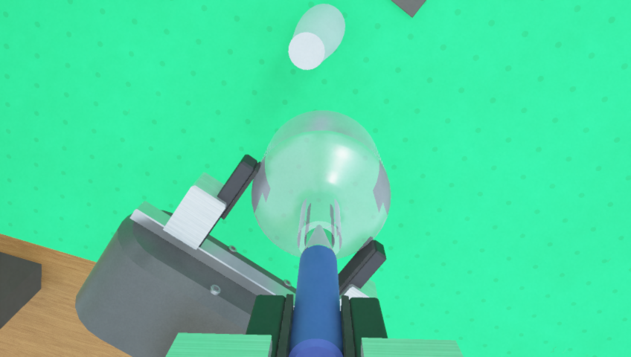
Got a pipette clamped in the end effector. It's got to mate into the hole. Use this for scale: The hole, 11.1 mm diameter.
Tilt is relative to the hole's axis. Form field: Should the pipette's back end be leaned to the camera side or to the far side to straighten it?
The back end should be leaned 5° to the far side.
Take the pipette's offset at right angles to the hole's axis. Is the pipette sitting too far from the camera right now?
No
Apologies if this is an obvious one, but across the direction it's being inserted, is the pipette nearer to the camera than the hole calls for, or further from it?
nearer
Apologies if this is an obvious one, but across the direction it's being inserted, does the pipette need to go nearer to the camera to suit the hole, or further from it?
further
